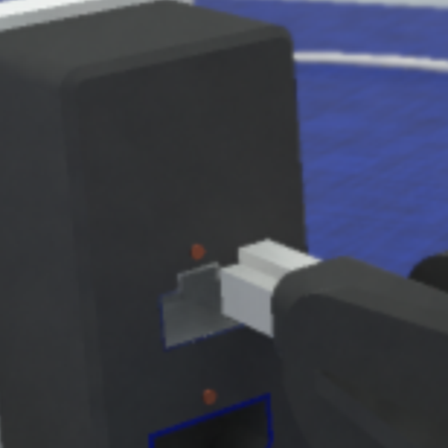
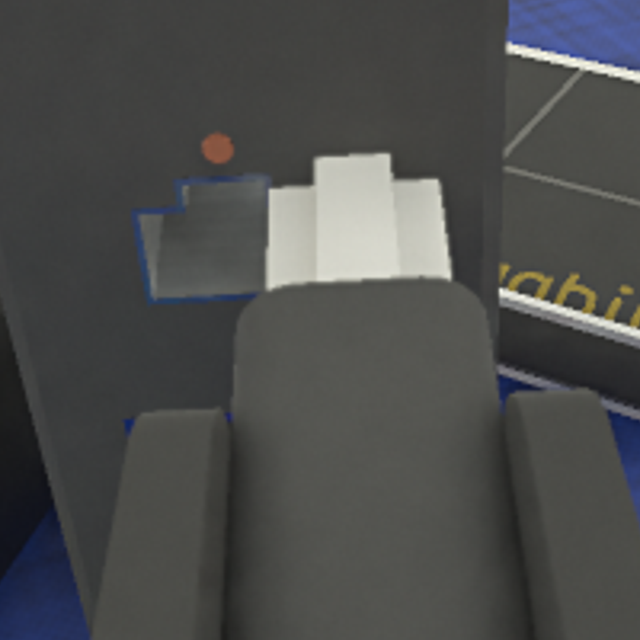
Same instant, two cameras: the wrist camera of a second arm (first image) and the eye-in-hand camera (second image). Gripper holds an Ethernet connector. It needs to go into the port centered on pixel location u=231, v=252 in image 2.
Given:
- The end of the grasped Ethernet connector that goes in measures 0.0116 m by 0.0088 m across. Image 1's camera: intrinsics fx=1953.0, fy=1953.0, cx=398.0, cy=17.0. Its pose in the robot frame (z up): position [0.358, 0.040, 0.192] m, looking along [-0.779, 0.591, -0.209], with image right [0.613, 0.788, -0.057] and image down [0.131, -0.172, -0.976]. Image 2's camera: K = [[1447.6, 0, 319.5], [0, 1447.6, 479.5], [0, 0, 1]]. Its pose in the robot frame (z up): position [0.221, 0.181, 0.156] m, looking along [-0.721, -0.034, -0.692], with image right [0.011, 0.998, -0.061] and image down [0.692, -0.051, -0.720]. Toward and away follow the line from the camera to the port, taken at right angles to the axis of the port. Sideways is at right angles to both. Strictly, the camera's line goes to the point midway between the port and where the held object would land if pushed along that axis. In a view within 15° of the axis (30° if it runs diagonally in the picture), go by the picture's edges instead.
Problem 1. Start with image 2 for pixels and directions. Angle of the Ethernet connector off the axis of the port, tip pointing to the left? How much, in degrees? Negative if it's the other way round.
0
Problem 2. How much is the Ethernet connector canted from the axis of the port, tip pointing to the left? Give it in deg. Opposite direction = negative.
0
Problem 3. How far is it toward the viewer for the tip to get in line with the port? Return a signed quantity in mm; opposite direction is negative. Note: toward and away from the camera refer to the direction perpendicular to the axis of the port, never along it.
-3
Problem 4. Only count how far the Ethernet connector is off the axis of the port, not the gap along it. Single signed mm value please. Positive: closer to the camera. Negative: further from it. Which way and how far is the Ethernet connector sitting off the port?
3
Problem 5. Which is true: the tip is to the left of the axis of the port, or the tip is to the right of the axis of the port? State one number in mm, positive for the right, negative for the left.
9
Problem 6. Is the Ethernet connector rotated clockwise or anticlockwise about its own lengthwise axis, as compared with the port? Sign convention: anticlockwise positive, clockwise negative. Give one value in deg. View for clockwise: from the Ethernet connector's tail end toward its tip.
0
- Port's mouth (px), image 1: [201, 311]
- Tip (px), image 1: [255, 280]
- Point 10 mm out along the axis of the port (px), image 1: [241, 329]
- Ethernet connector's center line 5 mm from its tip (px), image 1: [275, 289]
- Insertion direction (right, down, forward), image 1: [-0.61, -0.13, 0.78]
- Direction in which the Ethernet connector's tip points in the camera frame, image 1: [-0.61, -0.13, 0.78]
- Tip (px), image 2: [355, 222]
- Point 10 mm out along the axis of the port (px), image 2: [226, 339]
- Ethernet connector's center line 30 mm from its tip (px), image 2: [371, 528]
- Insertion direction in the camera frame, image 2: [-0.01, -0.69, 0.72]
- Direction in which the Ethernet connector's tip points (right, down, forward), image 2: [-0.01, -0.69, 0.72]
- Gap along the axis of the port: 0 mm
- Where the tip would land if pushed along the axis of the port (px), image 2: [355, 221]
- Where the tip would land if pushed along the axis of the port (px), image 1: [254, 280]
